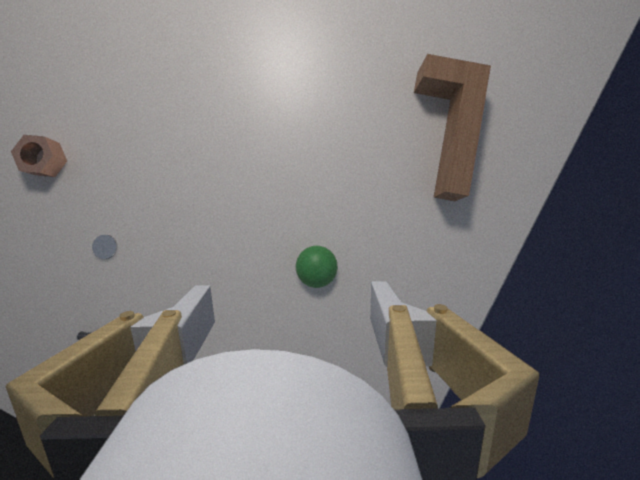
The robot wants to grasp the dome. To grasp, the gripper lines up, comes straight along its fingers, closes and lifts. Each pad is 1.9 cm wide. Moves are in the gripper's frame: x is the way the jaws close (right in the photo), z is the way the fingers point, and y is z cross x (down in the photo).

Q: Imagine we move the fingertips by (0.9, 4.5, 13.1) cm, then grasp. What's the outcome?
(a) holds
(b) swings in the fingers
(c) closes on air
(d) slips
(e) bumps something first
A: d

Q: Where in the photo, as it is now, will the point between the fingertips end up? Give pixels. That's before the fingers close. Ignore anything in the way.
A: (315, 277)

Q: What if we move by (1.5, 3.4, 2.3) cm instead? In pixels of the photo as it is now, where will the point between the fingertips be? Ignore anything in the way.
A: (325, 338)

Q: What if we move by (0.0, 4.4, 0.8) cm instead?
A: (296, 371)

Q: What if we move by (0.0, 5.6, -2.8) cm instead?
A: (292, 453)

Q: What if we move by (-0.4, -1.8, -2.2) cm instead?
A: (274, 288)

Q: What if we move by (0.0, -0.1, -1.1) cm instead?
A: (289, 313)

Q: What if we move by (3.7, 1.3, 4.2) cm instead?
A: (360, 286)

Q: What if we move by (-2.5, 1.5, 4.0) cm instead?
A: (254, 293)

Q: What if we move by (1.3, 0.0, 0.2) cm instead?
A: (320, 299)
